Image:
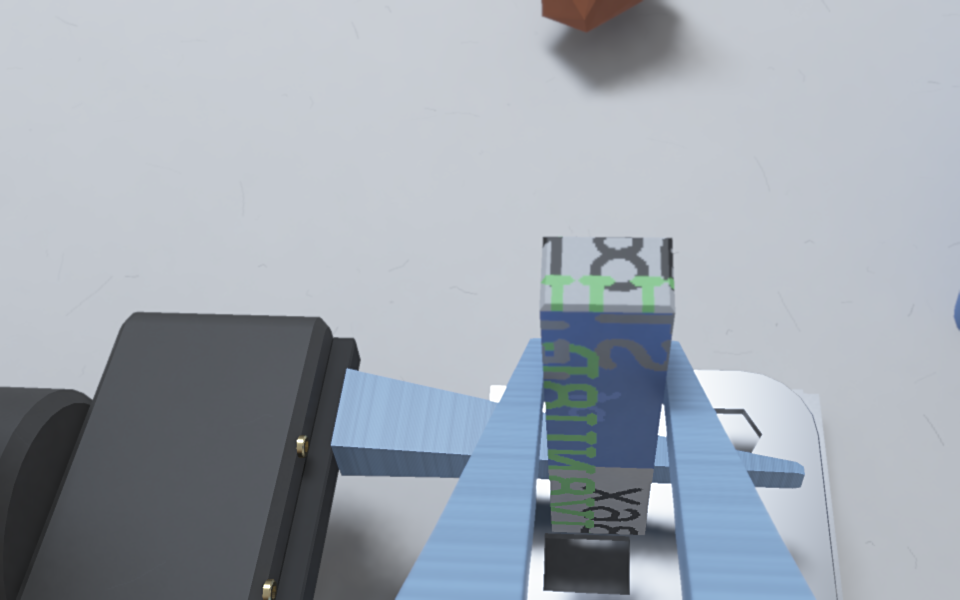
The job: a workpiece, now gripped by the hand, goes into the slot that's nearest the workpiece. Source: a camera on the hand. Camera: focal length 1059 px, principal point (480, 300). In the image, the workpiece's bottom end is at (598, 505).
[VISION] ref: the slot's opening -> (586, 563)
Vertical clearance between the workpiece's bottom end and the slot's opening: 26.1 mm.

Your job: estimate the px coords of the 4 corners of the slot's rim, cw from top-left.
(544, 533), (629, 536), (630, 595), (542, 591)
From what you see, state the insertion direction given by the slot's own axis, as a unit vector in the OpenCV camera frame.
[0.08, 0.55, 0.83]
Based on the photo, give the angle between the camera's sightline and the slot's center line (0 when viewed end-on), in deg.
19
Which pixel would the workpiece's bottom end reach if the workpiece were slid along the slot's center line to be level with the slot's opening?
(596, 548)
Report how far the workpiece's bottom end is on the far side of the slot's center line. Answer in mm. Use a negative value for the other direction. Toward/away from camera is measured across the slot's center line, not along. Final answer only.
+3.9
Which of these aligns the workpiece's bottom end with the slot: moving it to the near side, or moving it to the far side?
near side
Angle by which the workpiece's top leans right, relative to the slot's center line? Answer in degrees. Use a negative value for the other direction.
0
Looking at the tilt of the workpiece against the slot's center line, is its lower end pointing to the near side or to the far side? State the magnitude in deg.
0°
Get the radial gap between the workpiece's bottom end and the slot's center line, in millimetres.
4.4
